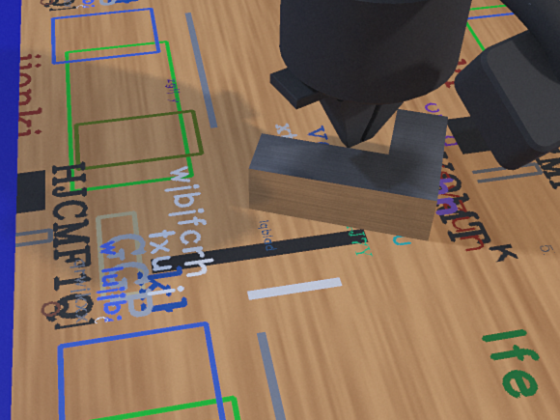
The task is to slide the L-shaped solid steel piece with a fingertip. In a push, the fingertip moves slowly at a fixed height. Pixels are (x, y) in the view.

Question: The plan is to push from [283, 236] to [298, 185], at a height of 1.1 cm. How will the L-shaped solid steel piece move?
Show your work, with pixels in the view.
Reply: In the view, it goes mostly up.
The center of mass is at [364, 177]. Projected to the push's height, it's at [363, 182].
The push's line passes left of the center of mass.
Pushing up, left of the center of mass, turns it clockwise.
Answer: It slides, and turns clockwise by about 25° (seen from above).
